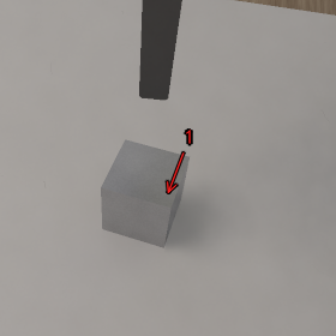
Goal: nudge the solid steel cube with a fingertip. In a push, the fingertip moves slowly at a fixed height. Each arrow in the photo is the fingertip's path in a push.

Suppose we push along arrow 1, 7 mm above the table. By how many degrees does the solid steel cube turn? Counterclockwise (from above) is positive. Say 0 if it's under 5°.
-17
